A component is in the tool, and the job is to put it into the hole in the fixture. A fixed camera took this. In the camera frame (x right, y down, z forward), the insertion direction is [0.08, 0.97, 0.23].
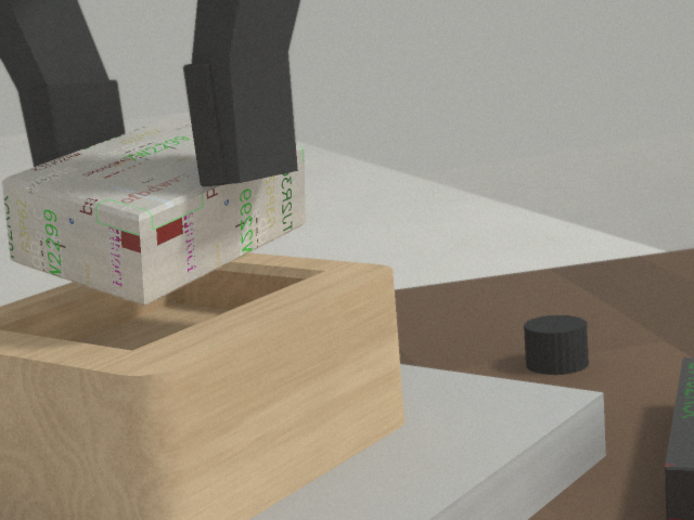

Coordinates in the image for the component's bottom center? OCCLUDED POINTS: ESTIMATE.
(162, 244)
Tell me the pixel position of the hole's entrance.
(153, 297)
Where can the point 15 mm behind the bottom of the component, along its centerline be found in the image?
(159, 185)
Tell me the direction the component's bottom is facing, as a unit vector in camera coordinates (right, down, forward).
[0.00, 0.92, 0.40]
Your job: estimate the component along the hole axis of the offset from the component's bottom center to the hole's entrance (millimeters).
12.7
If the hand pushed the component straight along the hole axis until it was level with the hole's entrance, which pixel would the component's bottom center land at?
(168, 295)
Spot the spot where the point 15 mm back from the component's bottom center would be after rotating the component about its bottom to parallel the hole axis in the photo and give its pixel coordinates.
(155, 182)
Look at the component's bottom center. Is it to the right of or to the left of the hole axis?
right
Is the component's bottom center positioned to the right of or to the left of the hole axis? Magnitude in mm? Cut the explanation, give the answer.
3.7 mm right
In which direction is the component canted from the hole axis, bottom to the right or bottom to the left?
left
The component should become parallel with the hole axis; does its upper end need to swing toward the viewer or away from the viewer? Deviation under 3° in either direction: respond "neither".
away
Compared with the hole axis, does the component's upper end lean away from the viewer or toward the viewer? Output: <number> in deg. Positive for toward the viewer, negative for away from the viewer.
11
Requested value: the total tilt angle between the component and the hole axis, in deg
11
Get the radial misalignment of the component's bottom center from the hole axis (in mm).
3.7
